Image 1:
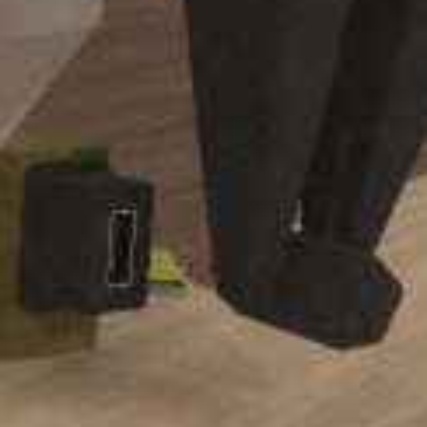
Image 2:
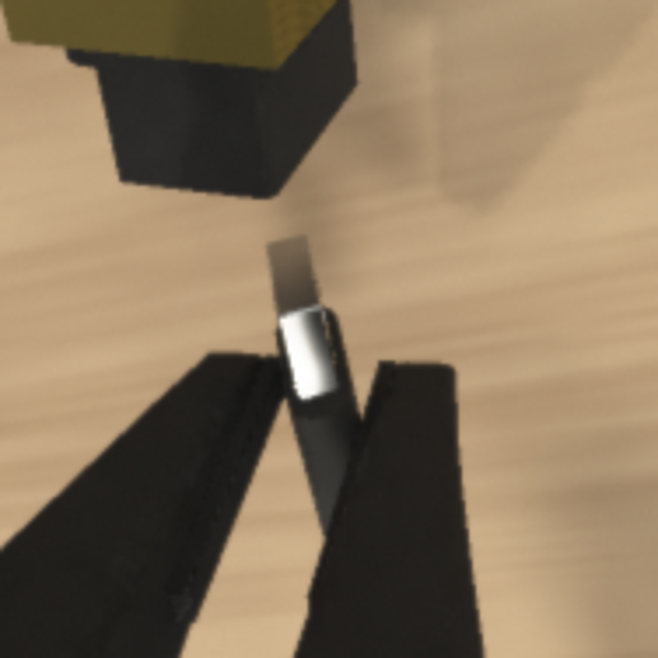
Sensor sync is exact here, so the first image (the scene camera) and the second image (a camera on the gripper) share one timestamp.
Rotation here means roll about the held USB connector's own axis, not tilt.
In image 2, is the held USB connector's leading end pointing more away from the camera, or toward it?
toward
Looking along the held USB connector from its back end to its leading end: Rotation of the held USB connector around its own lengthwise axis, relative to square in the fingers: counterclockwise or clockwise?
clockwise
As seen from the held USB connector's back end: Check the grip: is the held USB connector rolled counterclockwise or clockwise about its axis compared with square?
clockwise
